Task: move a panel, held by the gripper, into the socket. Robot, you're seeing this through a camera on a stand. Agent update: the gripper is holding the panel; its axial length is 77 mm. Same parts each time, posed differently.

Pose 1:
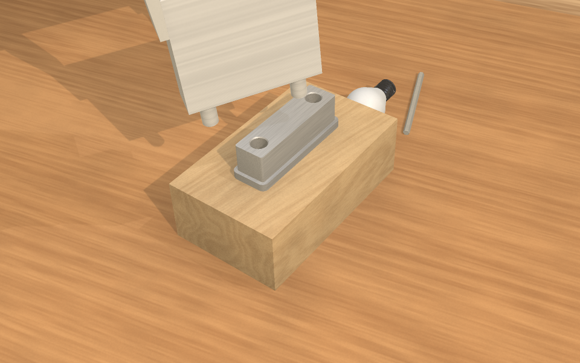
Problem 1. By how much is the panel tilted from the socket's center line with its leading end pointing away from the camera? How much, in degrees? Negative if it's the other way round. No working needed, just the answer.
4.2

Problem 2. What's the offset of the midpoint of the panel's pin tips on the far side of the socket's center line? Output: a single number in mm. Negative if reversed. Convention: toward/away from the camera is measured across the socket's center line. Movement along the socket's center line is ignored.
-7.9

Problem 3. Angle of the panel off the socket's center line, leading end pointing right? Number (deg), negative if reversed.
4.4

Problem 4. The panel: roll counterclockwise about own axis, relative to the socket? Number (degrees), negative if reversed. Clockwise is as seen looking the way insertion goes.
-33.1
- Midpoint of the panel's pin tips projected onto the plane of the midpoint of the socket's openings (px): (257, 130)

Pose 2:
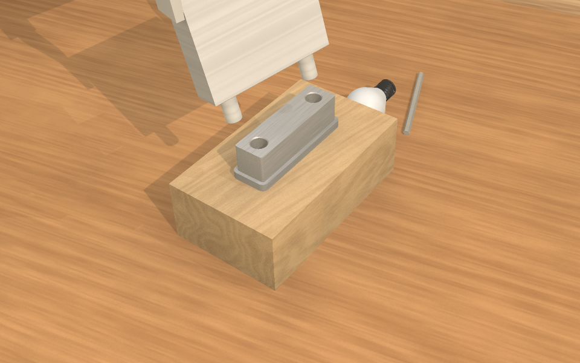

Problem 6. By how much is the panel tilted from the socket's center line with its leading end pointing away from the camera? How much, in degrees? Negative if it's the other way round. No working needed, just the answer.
-8.5

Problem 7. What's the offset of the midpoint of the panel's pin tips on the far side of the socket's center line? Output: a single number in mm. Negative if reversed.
-8.3

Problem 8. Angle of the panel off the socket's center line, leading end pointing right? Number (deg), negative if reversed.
12.2

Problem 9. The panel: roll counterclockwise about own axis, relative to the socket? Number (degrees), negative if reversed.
-16.3
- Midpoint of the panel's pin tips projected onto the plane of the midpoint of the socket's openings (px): (274, 129)

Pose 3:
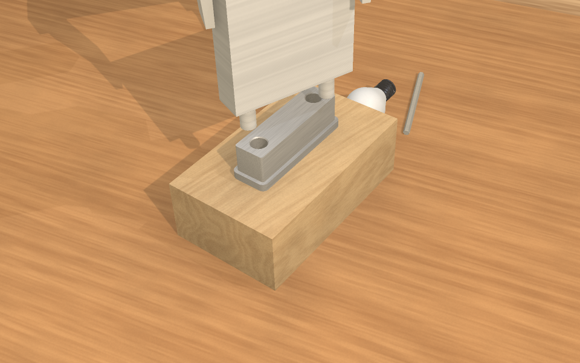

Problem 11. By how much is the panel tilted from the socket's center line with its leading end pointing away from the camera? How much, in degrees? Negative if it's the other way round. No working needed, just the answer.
0.0

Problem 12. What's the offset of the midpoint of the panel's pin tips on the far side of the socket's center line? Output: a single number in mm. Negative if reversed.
-3.0

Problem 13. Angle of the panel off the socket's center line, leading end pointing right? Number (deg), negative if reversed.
0.0

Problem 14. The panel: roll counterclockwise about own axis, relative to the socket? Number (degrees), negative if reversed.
-20.8
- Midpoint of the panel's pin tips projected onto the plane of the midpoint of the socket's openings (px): (288, 122)

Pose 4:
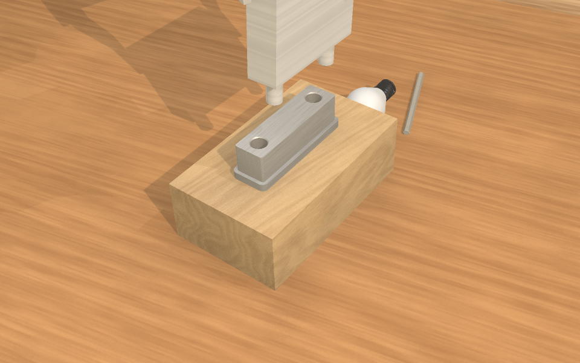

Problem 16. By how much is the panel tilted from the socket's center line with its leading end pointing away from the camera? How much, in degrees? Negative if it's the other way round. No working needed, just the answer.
-3.3

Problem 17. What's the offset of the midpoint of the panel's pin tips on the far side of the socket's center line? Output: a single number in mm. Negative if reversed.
8.3

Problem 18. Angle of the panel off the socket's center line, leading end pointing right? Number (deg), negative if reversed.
-2.5

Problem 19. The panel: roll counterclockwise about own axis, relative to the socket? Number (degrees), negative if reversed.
2.3
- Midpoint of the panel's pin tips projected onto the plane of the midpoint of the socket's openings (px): (301, 109)

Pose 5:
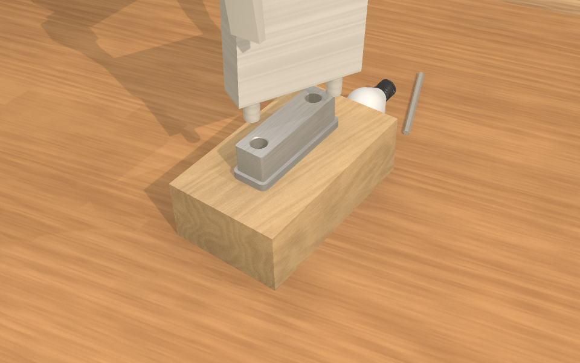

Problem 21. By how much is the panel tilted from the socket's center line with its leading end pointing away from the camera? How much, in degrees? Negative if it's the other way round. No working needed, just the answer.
1.7

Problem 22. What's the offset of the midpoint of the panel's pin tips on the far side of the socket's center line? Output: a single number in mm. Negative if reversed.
-2.7

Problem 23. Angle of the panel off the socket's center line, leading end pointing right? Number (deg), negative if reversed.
-2.3

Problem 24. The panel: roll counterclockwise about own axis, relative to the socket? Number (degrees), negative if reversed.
-25.3
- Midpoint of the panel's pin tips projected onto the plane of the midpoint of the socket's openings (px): (294, 122)

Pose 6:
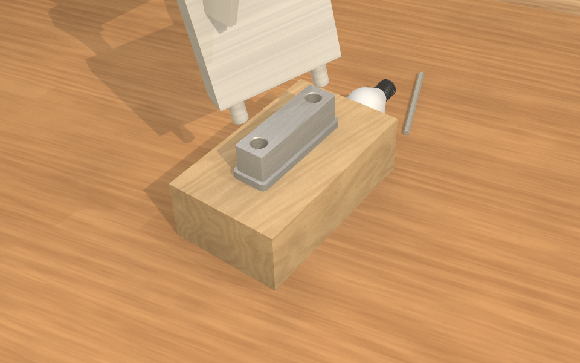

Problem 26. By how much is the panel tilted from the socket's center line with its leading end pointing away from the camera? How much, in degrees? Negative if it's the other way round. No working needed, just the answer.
-1.9

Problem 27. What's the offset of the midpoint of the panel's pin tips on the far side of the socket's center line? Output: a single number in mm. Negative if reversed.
2.3

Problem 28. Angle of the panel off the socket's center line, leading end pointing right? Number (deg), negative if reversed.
10.2

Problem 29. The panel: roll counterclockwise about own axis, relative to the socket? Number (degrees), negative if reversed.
-26.5
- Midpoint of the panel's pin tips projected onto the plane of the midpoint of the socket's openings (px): (282, 116)

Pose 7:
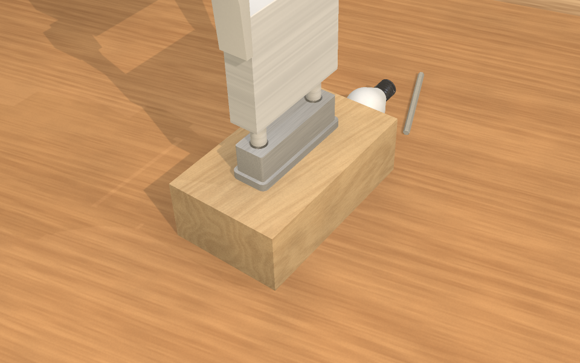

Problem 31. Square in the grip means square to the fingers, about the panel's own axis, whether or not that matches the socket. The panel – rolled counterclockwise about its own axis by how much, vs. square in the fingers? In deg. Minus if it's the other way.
0.0

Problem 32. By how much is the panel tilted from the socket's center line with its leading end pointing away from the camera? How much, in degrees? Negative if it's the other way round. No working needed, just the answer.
0.0

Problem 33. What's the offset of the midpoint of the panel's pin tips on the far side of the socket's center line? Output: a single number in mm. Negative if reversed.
0.0

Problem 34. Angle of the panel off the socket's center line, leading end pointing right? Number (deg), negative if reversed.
0.0

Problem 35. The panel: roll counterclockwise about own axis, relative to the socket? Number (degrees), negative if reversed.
0.0
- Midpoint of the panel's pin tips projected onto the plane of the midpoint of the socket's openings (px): (287, 119)

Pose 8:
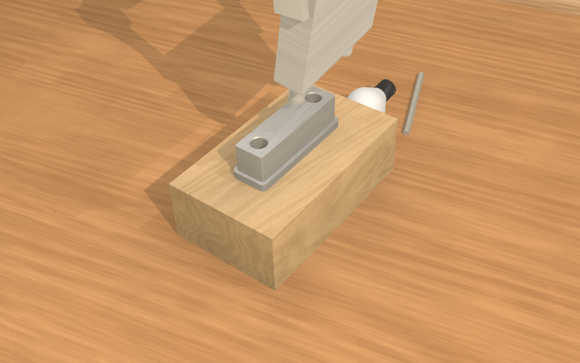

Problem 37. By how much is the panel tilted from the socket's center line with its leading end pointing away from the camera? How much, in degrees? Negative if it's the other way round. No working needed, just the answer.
8.7

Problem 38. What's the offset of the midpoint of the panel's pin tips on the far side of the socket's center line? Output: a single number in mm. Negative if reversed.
20.1

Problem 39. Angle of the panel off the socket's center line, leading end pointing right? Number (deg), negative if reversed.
-7.1

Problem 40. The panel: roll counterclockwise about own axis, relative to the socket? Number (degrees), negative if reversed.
2.9
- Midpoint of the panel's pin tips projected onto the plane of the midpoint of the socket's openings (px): (320, 95)
